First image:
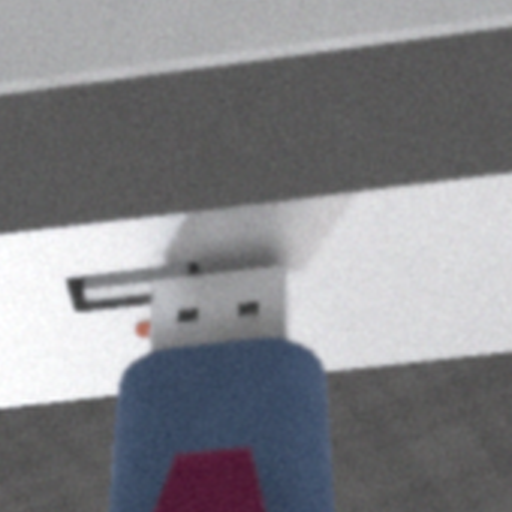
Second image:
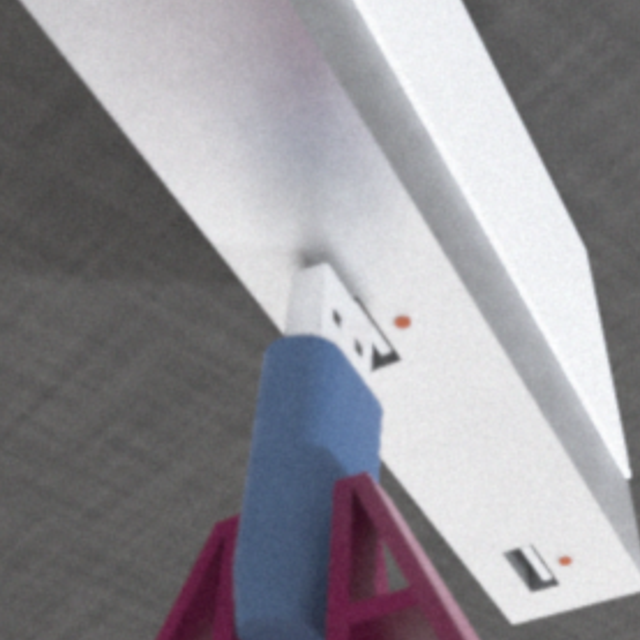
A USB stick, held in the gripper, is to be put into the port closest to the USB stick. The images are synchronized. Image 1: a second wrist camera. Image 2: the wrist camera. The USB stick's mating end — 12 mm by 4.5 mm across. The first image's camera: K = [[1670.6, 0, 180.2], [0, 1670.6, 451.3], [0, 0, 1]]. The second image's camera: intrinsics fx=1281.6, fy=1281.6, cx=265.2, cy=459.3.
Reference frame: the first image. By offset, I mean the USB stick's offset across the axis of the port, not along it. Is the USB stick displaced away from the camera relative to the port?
No
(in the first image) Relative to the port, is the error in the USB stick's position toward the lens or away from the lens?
Toward the lens
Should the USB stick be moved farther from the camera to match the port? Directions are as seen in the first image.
Yes
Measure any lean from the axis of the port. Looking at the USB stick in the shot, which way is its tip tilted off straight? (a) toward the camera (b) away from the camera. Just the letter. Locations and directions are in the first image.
b
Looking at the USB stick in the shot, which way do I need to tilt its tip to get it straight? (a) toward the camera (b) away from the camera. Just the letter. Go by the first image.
a
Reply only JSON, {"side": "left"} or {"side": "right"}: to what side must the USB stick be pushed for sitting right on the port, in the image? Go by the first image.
{"side": "left"}
